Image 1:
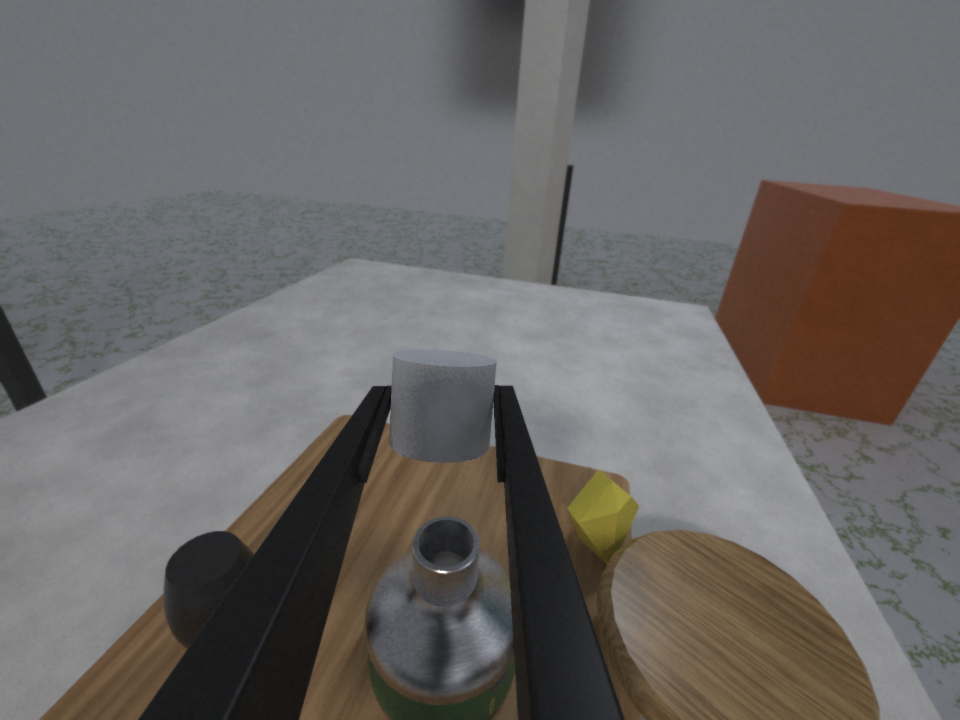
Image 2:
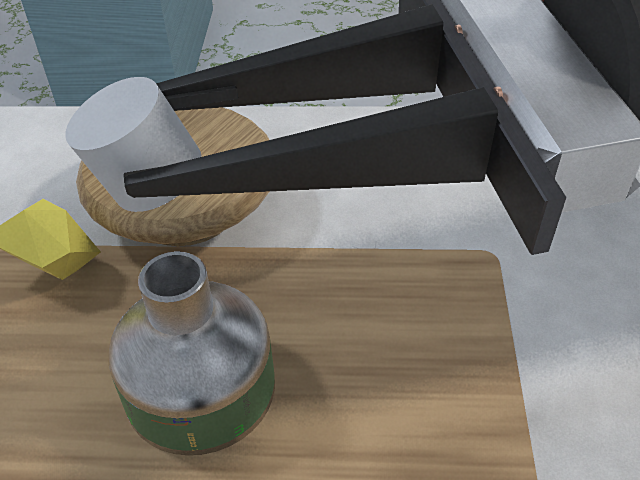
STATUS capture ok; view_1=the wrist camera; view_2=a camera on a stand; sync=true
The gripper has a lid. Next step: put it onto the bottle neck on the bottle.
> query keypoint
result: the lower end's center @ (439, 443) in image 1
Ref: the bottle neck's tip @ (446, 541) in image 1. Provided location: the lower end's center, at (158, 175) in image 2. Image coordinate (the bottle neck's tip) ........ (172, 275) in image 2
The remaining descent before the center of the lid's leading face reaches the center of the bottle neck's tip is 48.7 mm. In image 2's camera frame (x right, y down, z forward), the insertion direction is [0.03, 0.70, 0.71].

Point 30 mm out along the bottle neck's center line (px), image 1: (447, 481)
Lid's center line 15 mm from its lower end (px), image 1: (442, 396)
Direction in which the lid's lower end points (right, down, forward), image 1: [-0.08, 0.99, 0.15]
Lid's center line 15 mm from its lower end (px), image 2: (133, 141)
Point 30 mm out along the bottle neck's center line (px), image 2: (157, 215)
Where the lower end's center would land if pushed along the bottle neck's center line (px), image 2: (182, 278)
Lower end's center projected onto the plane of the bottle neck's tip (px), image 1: (438, 550)
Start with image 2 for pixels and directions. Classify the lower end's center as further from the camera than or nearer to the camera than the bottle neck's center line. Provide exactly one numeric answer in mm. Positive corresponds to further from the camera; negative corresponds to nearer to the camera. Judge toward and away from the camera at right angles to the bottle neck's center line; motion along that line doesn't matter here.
-3
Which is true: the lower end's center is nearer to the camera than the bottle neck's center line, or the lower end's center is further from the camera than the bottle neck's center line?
Nearer
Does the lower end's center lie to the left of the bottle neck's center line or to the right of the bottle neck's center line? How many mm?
3 mm right
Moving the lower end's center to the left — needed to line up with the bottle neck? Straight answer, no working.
Yes
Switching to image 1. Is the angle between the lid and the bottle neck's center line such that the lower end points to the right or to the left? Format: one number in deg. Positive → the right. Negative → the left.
-3
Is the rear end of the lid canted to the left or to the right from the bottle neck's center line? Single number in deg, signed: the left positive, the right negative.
-3
